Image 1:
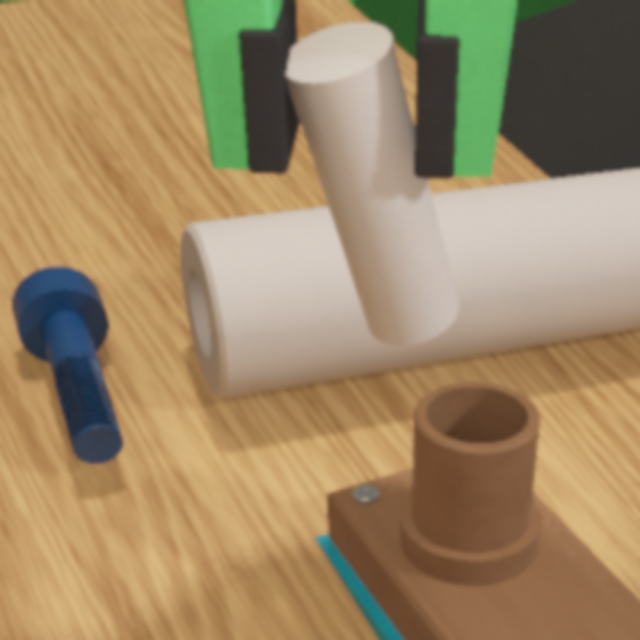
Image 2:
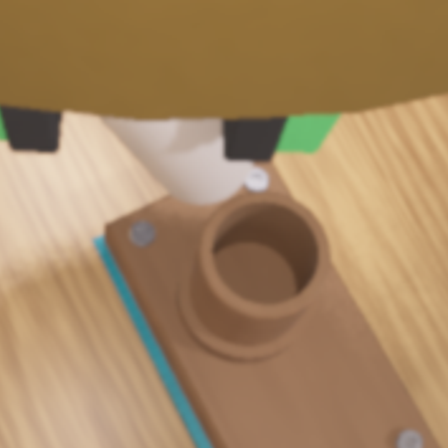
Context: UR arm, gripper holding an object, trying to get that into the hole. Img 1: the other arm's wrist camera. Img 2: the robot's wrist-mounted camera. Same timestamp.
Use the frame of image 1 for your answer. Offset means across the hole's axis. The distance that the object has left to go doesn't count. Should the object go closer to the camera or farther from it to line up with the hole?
Closer
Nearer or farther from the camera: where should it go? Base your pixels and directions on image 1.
nearer
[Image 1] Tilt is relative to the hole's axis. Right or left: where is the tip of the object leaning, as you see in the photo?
right
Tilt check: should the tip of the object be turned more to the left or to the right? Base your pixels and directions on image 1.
left
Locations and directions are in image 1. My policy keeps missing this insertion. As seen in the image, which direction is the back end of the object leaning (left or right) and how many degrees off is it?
Left, 14 degrees
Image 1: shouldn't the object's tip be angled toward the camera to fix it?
yes
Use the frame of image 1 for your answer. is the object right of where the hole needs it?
no
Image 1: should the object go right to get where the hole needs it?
yes
